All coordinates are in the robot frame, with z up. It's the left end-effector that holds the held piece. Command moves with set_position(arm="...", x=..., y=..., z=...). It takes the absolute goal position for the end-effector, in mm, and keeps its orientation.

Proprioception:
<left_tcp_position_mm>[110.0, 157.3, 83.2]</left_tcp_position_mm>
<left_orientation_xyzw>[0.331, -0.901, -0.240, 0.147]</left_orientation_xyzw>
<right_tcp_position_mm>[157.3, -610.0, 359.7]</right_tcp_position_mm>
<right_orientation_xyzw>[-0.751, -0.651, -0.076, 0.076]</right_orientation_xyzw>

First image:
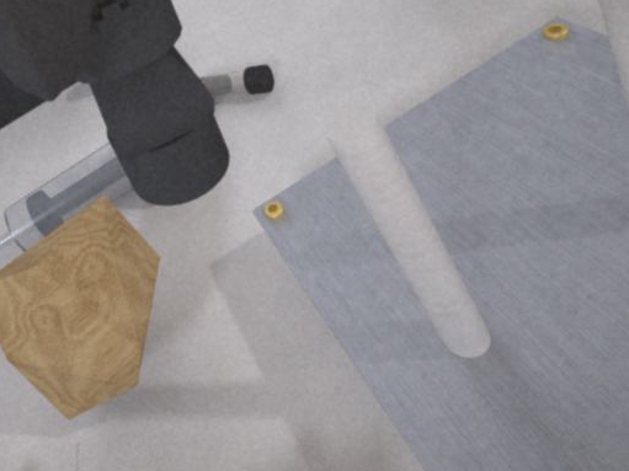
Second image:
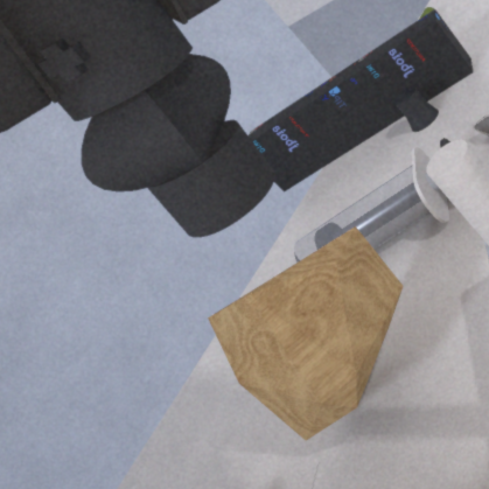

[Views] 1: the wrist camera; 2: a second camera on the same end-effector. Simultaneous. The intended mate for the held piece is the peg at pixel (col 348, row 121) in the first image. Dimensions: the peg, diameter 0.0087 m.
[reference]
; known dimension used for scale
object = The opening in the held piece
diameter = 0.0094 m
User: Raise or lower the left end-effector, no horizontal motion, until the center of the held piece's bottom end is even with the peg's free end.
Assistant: set_position(arm="left", x=110.0, y=157.3, z=63.6)

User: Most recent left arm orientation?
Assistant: [0.331, -0.901, -0.240, 0.147]
